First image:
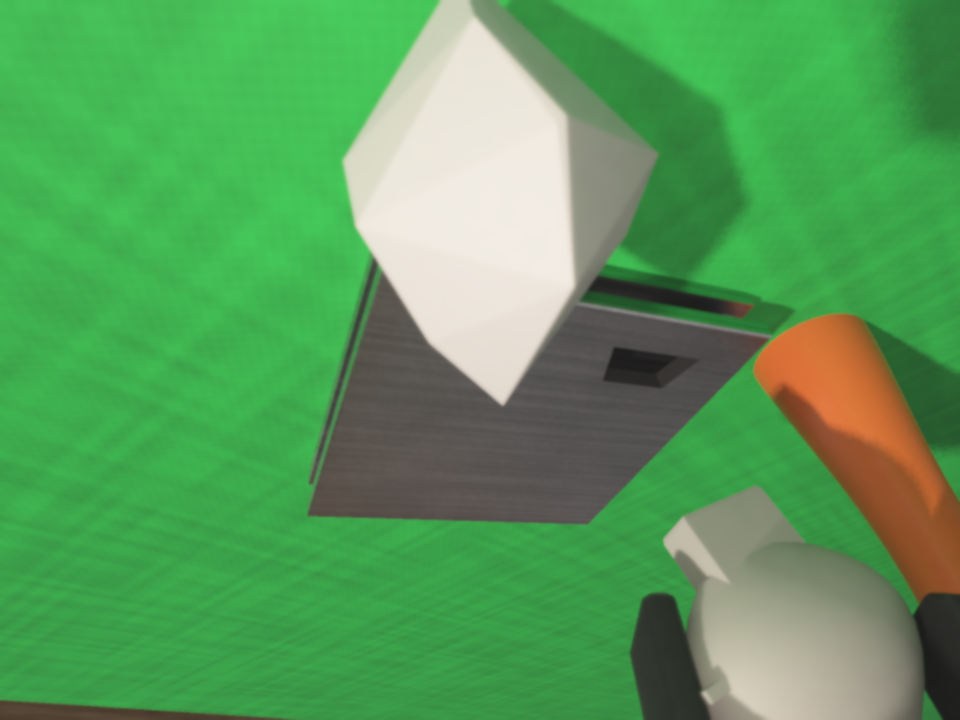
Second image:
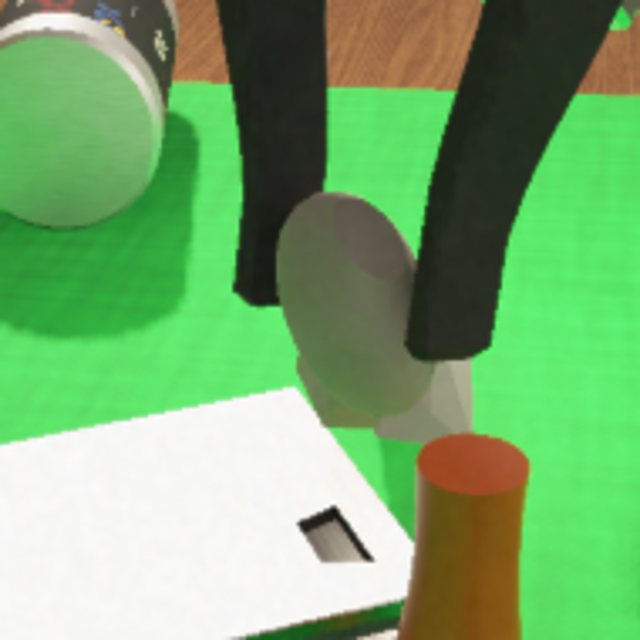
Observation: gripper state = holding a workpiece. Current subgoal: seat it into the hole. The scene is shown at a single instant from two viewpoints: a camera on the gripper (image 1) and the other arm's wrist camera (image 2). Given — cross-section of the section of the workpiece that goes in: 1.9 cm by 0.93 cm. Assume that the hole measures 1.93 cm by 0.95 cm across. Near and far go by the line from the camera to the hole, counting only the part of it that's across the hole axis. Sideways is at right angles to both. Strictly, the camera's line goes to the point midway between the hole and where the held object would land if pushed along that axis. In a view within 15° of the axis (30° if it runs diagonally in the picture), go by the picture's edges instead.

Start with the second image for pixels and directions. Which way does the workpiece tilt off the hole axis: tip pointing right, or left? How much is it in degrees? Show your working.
Tip at (333, 394)
30 mm back along its center line: (363, 265)
If it were straight, that would be at (334, 230)
The difference has a component of 28.2 px right
At about 6.48 px/mm, that's 28.2 / 6.48 = 4.4 mm
Its rear end leans asin(4.4 / 30) = 8° that way, so its tip points left
So: 8° left
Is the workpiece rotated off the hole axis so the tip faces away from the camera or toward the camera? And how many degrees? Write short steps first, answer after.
If it were straight, the workpiece would be seen about 60° from end-on
It's seen about 42° from end-on
Its rear end leans 60 - 42 = 18° toward the camera, so its tip points away from the camera
So: 18° away
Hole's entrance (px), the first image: (645, 369)
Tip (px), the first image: (704, 513)
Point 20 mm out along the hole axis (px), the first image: (682, 459)
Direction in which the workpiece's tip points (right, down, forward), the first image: [-0.46, -0.74, 0.50]
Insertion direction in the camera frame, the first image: [-0.14, -0.75, 0.64]
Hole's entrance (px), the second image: (331, 537)
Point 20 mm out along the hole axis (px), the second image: (332, 444)
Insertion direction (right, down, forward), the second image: [0.05, 0.83, 0.55]
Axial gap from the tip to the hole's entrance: 30.1 mm
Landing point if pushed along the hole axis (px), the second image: (332, 537)
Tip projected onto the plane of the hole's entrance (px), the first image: (645, 369)
